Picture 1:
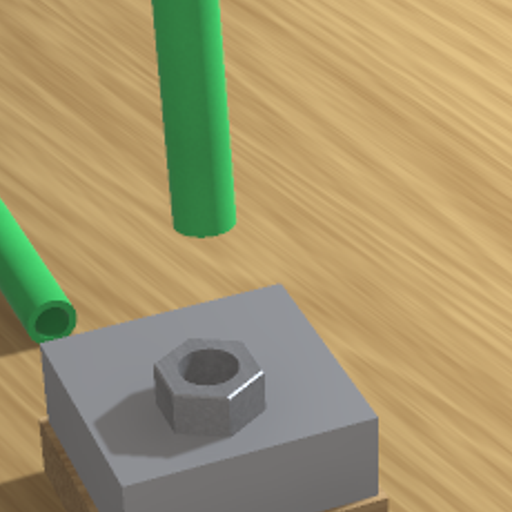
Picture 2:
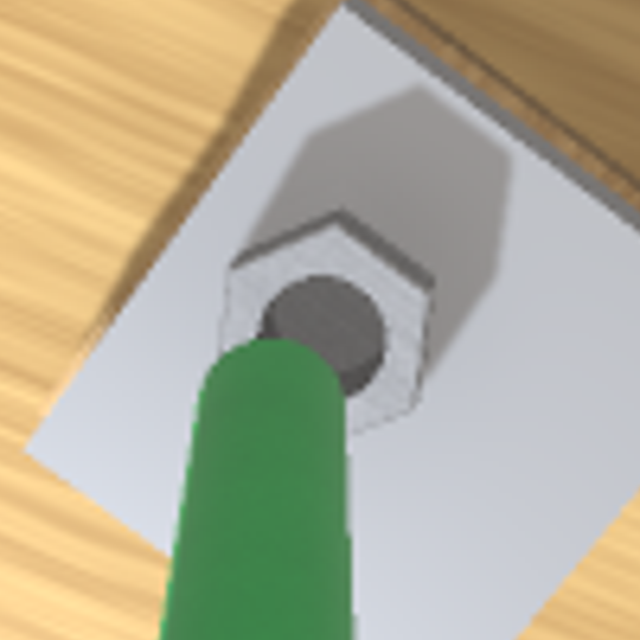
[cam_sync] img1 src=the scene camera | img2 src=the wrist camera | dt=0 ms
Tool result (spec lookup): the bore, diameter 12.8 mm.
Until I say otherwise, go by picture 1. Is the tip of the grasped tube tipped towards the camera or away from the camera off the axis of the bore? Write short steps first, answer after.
Tip at x=204, y=222
30 mm back along its center line: x=192, y=82
If it were straight, that would be at x=197, y=88
The difference has a component of 7.6 px away from the camera
At about 2.67 px/mm, that's 7.6 / 2.67 = 2.8 mm
Its rear end leans asin(2.8 / 30) = 5° that way, so its tip points towards the camera
Final answer: Towards
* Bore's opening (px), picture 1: x=208, y=367
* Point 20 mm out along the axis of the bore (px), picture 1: x=204, y=286
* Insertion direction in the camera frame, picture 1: [0.01, 0.78, 0.62]
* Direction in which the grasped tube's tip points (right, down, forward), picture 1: [0.04, 0.83, 0.55]
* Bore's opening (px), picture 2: x=321, y=340
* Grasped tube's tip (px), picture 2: x=271, y=410
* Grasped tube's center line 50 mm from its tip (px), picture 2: x=258, y=618
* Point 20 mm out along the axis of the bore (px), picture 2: x=305, y=381
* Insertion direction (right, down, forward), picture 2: [0.11, -0.32, 0.94]
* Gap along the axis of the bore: 36.3 mm
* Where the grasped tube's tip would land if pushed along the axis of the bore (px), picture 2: x=306, y=331
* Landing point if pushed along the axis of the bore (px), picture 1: x=212, y=371
